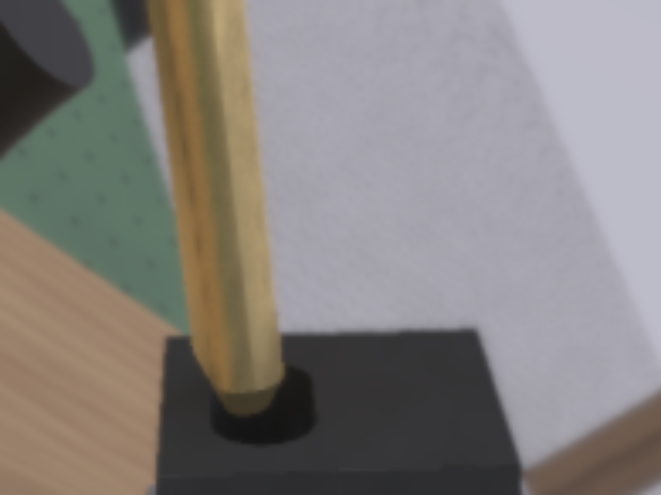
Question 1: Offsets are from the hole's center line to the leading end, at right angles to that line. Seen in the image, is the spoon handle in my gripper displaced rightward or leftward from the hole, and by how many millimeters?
Leftward, 2 mm
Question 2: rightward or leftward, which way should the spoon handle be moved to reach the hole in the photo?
rightward
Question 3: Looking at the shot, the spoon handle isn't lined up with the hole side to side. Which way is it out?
Left
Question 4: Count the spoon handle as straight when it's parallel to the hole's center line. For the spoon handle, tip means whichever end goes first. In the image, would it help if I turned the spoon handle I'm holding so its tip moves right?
No
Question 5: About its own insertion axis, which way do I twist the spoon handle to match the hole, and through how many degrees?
Clockwise, through 13 degrees.
